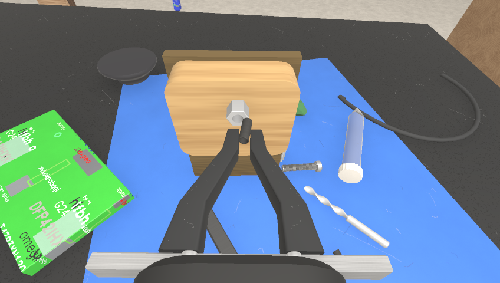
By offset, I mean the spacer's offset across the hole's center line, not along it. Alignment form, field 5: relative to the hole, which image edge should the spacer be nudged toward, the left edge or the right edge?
Left edge
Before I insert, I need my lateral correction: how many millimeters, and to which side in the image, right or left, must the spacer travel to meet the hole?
6.2 mm, left
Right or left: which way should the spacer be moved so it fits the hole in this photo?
left
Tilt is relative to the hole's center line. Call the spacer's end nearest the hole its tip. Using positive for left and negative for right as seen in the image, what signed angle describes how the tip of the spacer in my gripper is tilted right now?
-10°
